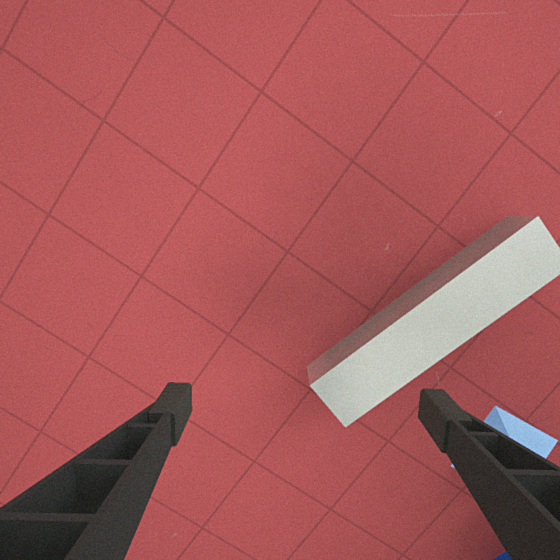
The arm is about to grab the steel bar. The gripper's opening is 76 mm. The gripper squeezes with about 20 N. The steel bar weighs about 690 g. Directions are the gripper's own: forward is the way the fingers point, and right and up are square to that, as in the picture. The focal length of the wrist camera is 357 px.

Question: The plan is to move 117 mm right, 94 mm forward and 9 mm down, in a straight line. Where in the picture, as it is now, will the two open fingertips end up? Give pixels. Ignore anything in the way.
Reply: (425, 337) and (551, 340)

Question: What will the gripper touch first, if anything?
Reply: The steel bar
